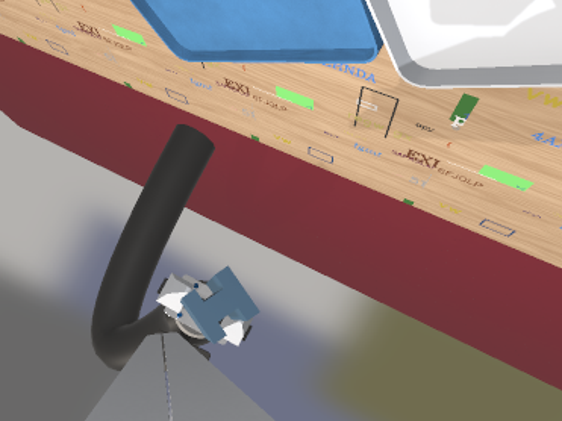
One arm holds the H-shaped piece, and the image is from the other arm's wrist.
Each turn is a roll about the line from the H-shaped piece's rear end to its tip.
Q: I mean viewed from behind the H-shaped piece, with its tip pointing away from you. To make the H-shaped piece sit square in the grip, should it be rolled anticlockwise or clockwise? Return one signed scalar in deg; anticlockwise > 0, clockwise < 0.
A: -26
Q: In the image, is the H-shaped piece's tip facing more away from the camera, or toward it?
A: Toward
